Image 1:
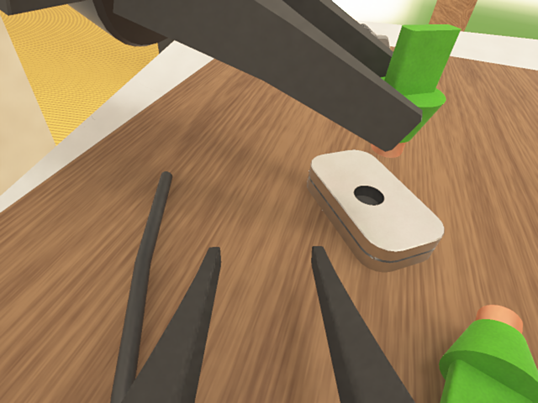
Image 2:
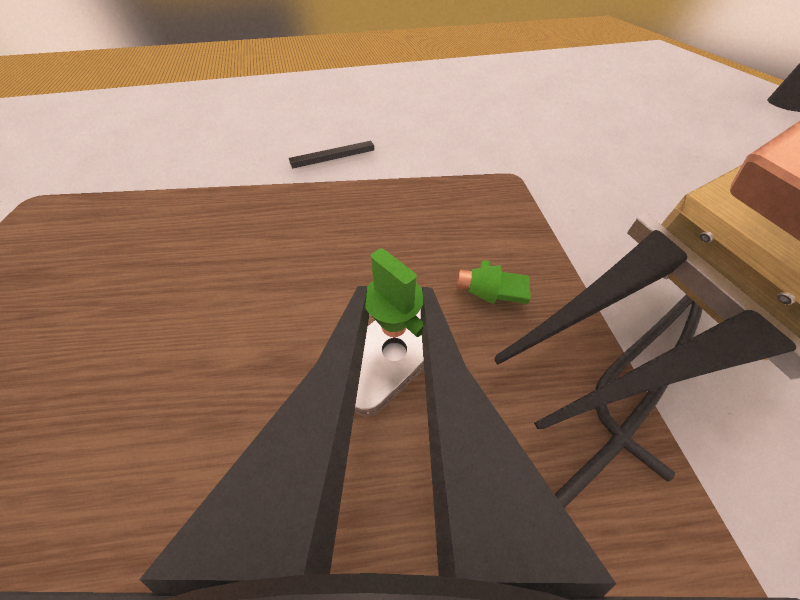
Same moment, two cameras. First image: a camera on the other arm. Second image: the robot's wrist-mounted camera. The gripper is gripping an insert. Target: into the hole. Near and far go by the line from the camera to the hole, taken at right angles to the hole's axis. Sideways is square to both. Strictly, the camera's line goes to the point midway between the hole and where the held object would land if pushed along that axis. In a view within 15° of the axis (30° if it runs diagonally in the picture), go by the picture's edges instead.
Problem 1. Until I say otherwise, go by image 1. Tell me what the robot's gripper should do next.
It's lined up and straight, so guide it straight in.
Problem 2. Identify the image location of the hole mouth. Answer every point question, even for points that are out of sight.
(369, 195)
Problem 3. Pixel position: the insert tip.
(386, 149)
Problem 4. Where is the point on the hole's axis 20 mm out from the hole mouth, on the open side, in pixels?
(383, 157)
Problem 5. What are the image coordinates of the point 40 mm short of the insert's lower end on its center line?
(427, 38)
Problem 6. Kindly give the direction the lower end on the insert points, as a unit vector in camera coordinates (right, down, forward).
[-0.08, 0.74, 0.67]
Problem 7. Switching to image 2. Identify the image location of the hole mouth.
(394, 349)
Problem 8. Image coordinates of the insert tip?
(394, 326)
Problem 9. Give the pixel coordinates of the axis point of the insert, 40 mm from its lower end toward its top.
(393, 271)
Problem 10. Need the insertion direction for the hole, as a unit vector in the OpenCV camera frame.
[-0.02, 0.61, 0.79]
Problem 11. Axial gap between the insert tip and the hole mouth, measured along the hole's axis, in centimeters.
2.36 cm
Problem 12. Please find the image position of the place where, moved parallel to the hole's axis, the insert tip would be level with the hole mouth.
(394, 348)
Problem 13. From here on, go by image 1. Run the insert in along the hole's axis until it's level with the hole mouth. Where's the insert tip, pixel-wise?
(369, 195)
